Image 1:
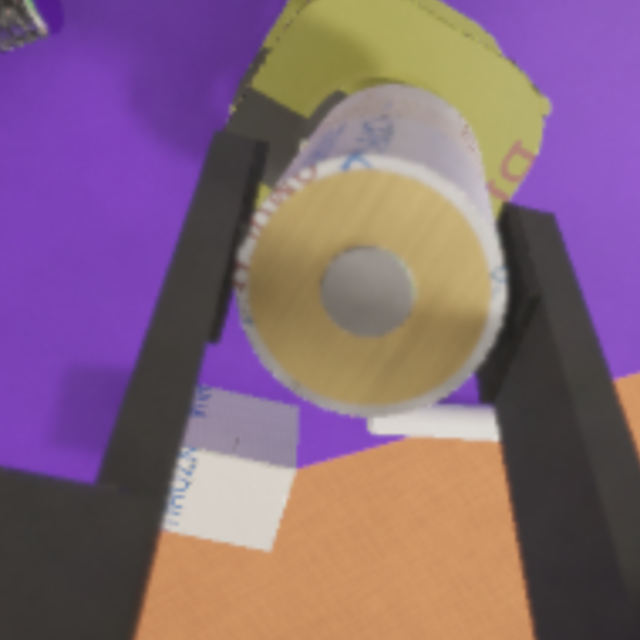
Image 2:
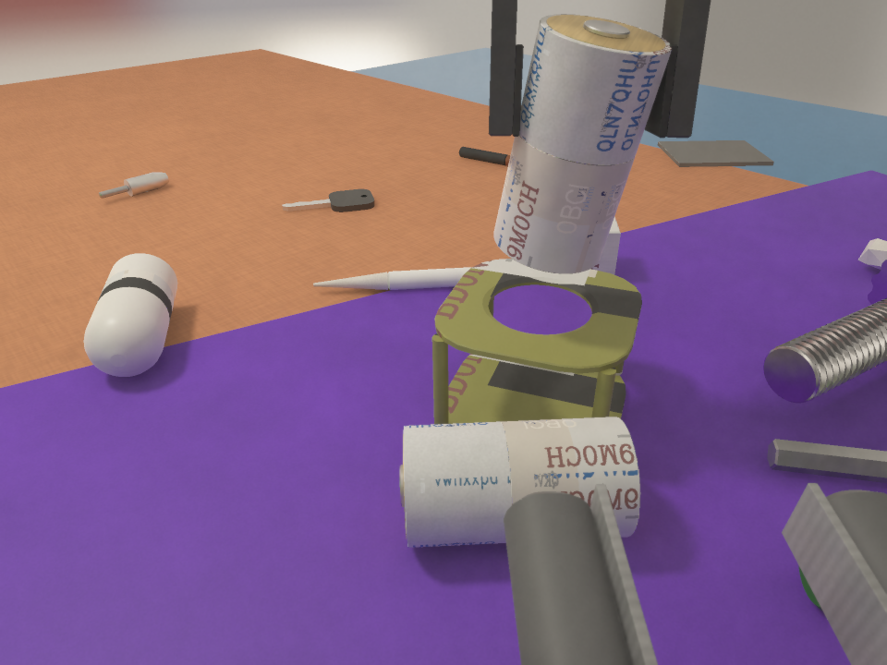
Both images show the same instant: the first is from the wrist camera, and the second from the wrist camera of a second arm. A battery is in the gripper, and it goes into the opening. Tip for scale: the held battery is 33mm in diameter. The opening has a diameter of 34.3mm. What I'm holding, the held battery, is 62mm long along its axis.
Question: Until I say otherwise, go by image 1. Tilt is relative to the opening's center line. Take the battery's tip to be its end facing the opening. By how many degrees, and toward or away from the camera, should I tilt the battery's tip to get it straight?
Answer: 9 degrees, toward the camera.
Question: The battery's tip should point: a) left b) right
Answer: a
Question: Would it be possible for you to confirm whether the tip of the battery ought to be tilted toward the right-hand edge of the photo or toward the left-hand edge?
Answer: It ought to be tilted toward the left-hand edge.
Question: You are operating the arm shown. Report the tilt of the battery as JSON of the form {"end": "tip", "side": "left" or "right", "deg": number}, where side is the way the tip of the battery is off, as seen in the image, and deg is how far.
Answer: {"end": "tip", "side": "right", "deg": 6}
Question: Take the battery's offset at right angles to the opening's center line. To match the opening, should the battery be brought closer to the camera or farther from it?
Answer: Farther
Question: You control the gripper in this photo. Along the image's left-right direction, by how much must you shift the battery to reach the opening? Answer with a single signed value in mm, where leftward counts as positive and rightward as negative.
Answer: +3 mm
